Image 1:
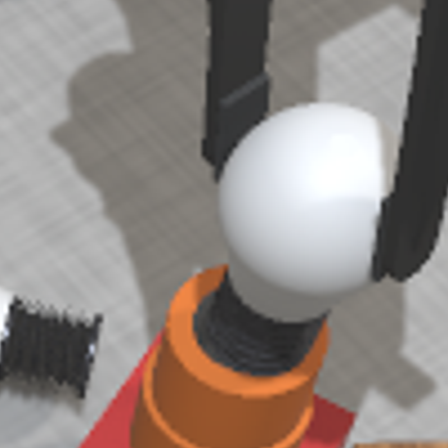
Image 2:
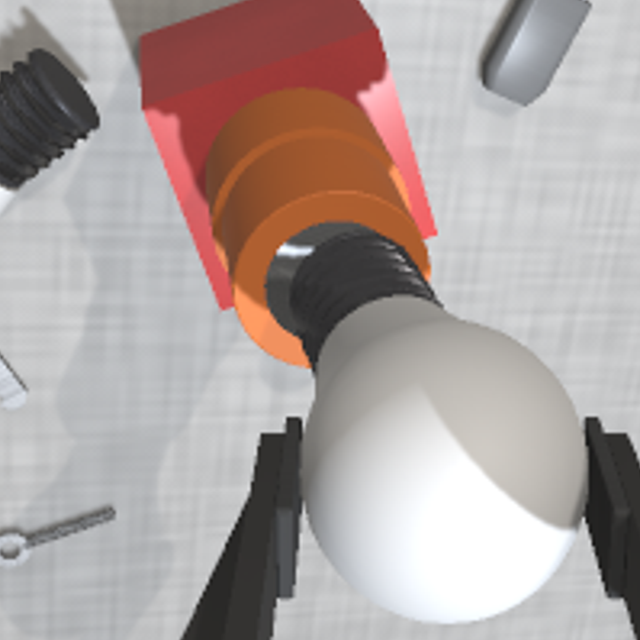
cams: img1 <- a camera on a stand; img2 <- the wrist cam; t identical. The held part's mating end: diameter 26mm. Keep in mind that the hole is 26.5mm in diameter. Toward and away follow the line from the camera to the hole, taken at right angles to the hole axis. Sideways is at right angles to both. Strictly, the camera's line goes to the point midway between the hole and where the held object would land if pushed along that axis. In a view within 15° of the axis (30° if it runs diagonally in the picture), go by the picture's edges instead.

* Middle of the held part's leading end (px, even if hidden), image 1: [258, 332]
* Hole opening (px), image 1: [248, 327]
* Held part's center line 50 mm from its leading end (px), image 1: [313, 213]
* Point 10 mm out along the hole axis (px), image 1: [255, 303]
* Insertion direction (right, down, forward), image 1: [0.02, 0.48, 0.88]
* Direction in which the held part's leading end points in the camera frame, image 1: [-0.03, 0.43, 0.90]
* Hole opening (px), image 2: [333, 283]
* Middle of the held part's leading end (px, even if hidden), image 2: [352, 289]
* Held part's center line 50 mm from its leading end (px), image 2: [435, 450]
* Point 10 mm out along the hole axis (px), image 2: [342, 310]
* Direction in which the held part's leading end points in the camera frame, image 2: [-0.27, -0.34, 0.90]
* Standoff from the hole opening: 2.0 mm
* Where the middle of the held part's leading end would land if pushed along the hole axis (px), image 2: [350, 283]
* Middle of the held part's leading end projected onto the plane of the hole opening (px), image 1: [256, 337]
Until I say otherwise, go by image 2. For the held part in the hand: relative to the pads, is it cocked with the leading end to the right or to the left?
Left
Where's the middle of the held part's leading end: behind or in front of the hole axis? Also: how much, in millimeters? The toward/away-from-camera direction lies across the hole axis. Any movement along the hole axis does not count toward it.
Behind, 1.4 mm
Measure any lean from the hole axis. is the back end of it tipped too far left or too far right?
right
